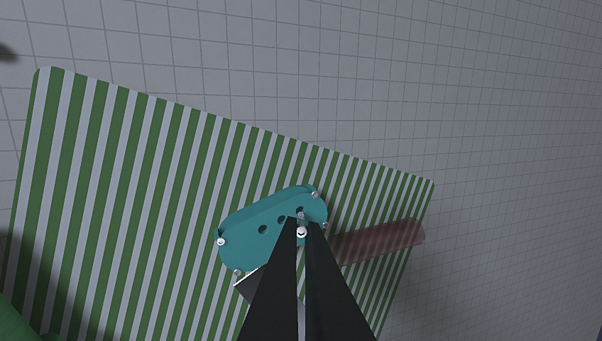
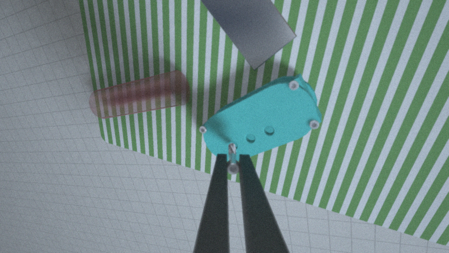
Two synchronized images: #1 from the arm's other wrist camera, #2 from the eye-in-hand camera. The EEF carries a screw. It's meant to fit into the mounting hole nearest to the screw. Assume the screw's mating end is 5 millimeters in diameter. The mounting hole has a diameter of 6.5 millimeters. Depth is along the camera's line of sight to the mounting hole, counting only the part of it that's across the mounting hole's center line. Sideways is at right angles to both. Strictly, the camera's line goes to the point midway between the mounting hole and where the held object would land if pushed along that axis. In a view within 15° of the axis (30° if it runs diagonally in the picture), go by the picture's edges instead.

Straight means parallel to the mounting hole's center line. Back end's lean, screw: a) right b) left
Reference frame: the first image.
b

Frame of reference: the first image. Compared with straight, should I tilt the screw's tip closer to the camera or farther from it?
Closer to the camera.

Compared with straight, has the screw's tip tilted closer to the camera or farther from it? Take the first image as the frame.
Farther from the camera.

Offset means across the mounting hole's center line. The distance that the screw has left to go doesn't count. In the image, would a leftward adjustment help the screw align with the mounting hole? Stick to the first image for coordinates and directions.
No

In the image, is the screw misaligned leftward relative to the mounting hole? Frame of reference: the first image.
Yes
